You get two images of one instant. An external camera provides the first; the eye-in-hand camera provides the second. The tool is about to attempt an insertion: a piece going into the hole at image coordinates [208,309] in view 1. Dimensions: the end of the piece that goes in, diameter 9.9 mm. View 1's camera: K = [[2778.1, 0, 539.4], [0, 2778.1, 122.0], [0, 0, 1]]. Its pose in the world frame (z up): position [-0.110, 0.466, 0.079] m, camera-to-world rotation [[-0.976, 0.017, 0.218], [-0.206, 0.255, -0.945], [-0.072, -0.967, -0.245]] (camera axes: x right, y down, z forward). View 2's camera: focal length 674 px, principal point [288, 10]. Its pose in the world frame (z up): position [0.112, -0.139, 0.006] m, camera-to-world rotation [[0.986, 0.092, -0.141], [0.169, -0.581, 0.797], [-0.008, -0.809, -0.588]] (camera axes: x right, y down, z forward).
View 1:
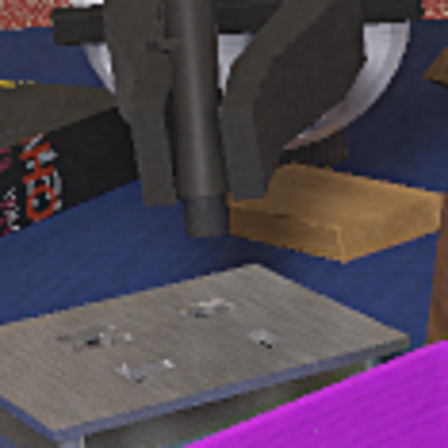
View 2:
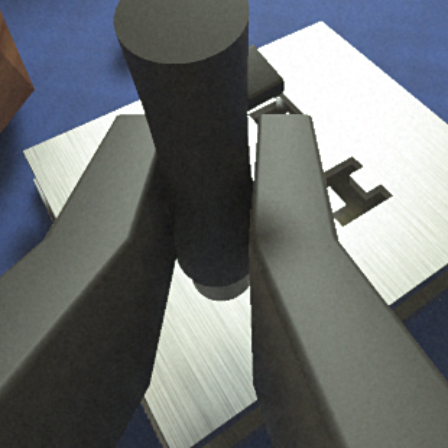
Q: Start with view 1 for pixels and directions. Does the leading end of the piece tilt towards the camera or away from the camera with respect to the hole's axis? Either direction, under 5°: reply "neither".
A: Towards

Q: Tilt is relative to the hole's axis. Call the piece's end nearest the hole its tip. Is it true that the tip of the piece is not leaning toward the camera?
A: No

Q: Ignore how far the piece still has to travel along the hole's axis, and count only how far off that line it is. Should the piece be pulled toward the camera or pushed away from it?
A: pulled

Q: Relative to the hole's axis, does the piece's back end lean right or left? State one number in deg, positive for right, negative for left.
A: 1.3
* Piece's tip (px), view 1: [208, 233]
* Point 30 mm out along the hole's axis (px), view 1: [194, 174]
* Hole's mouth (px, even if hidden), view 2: [230, 258]
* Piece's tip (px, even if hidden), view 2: [223, 270]
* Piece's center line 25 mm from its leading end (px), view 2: [209, 185]
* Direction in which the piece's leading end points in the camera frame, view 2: [0.00, 0.70, 0.71]
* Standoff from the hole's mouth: 13.6 mm
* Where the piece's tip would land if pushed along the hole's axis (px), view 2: [228, 318]
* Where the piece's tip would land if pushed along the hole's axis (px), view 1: [214, 293]

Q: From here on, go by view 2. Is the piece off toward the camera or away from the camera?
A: toward the camera

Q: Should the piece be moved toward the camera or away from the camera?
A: away from the camera
